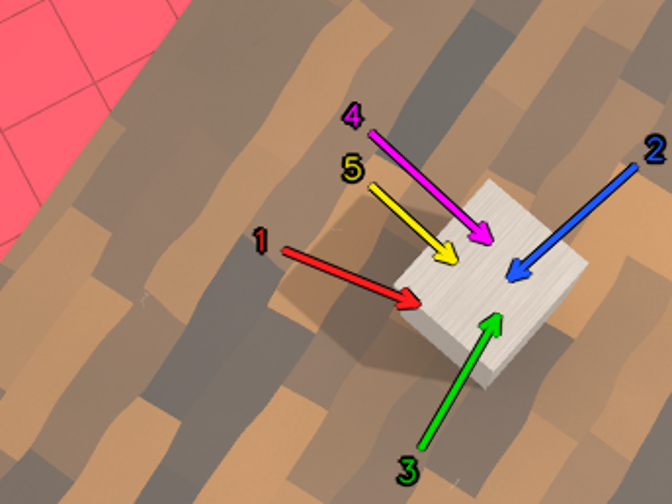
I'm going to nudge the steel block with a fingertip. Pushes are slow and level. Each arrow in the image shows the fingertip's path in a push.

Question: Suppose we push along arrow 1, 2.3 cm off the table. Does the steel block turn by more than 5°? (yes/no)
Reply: yes
